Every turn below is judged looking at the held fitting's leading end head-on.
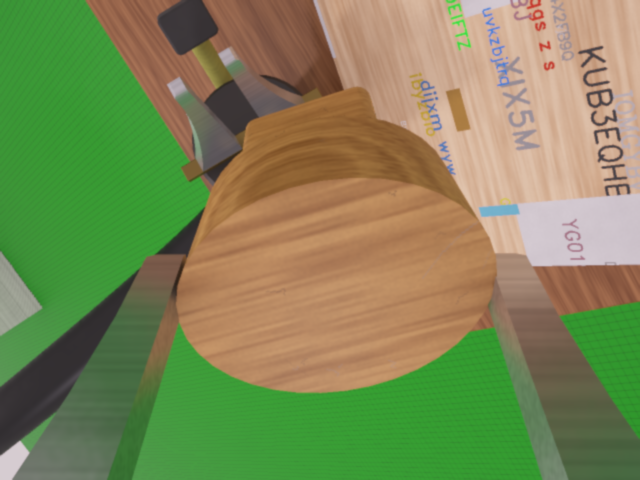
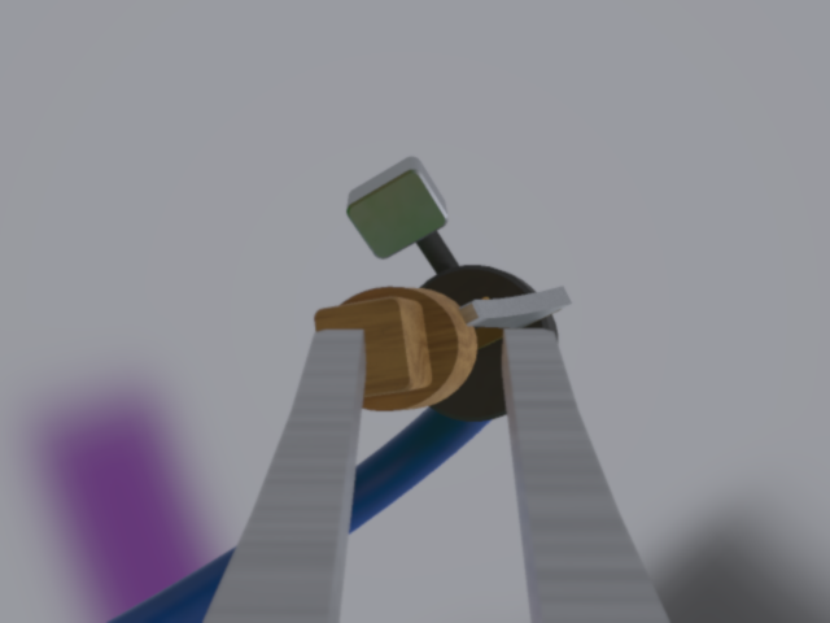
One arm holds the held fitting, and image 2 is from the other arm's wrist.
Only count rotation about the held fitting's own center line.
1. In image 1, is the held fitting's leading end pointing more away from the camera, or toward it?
away
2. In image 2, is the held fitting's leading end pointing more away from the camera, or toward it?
toward
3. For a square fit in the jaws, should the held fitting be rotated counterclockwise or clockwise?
counterclockwise
